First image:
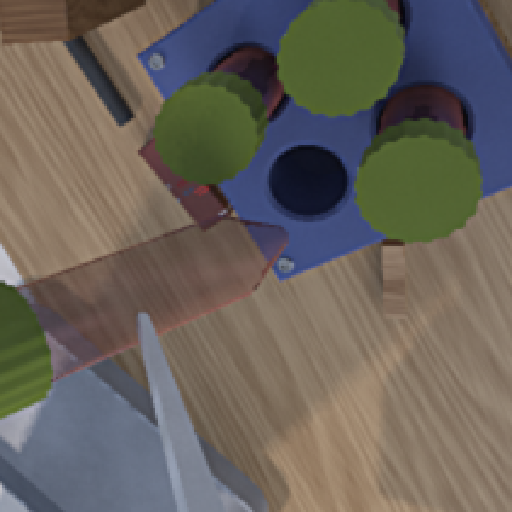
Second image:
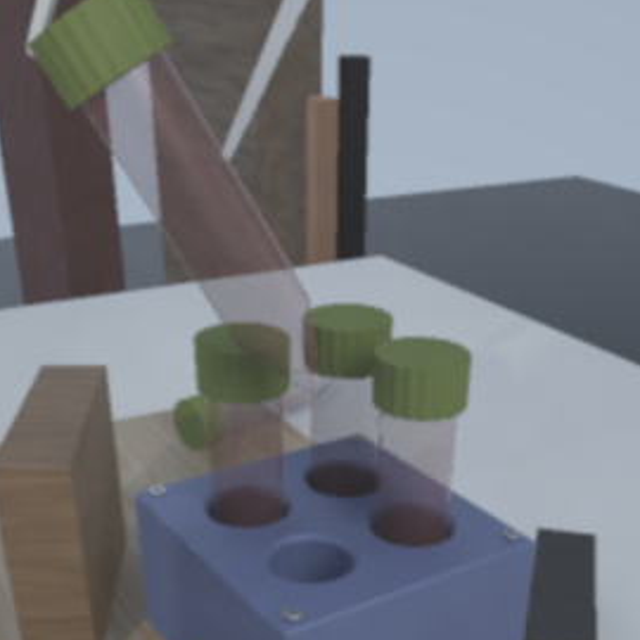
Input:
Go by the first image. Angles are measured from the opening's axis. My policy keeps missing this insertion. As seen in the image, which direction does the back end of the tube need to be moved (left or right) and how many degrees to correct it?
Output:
Right, 30 degrees
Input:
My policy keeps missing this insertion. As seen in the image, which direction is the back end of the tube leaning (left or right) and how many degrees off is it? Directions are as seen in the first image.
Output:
Left, 30 degrees
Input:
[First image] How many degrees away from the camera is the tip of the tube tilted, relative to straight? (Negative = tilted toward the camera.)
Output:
-9°
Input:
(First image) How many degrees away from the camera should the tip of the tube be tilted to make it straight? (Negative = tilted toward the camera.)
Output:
9°
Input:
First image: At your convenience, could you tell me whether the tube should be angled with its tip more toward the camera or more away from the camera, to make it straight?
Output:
Away
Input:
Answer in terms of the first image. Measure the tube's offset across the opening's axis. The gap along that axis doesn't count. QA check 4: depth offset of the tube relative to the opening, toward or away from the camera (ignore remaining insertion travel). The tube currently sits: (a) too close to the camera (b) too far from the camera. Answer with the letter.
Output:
a
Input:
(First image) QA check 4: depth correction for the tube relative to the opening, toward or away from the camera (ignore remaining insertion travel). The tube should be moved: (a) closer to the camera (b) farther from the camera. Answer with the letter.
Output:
b
